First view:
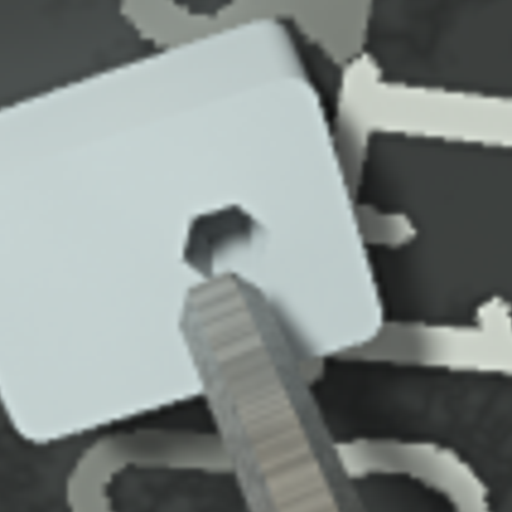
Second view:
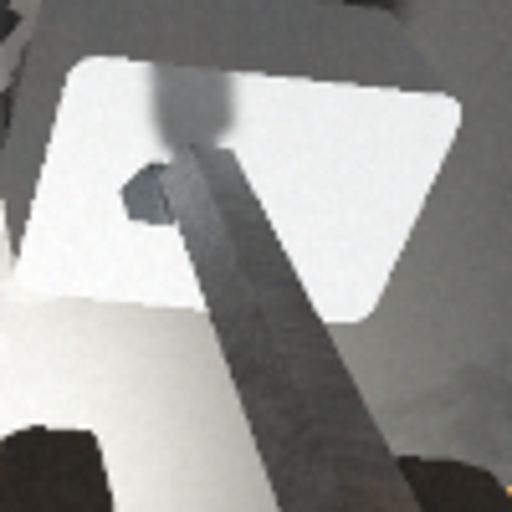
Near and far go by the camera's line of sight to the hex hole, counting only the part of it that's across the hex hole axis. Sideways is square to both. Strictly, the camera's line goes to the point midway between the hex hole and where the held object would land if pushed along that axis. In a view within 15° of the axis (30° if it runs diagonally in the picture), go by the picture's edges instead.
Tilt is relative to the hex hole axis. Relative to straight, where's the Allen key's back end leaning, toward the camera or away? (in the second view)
It's leaning toward the camera.

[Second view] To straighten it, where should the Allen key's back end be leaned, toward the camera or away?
It should be leaned away from the camera.

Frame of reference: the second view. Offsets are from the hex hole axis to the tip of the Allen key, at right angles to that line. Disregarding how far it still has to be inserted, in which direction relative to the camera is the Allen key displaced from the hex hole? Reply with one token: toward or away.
toward

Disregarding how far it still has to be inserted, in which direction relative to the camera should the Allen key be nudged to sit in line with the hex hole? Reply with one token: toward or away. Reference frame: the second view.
away

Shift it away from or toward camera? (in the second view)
Away

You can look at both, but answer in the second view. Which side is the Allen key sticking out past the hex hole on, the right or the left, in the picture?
right

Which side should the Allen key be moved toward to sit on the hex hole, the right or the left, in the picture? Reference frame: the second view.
left

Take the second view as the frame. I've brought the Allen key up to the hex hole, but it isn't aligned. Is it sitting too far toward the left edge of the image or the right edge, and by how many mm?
The right edge, 3.8 mm
